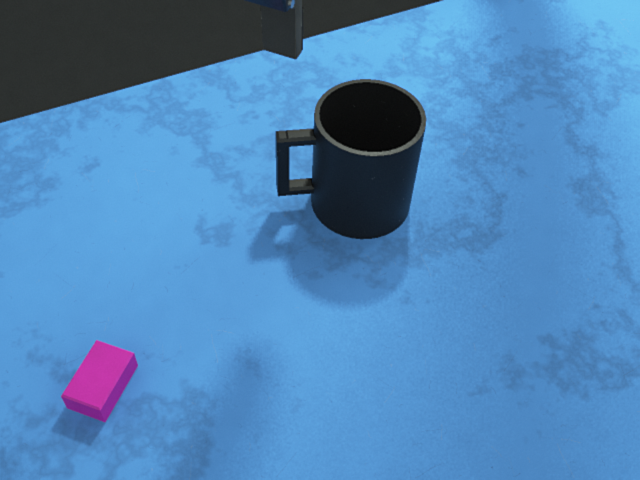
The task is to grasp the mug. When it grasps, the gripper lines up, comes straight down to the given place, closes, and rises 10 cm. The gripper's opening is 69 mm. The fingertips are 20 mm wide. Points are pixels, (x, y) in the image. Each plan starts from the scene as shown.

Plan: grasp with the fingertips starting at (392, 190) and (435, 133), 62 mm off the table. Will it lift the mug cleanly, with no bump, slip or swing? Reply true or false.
false

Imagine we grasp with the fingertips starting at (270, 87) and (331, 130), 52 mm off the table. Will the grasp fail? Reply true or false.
true

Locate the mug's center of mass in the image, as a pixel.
(356, 167)

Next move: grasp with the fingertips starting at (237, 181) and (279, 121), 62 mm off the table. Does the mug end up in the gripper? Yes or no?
No

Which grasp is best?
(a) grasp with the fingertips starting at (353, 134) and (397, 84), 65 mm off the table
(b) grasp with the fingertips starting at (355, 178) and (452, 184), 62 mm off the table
(a)

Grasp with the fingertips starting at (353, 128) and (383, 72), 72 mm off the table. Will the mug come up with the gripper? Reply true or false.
true

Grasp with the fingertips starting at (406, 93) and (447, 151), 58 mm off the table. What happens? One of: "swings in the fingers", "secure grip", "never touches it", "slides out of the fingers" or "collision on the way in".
never touches it

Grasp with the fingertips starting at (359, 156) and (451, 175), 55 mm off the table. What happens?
It's held firmly, and lifts cleanly.

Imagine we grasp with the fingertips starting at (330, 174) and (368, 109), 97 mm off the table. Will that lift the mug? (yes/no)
no

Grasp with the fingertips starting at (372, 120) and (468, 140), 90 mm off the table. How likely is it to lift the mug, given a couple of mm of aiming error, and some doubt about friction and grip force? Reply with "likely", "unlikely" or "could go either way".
could go either way
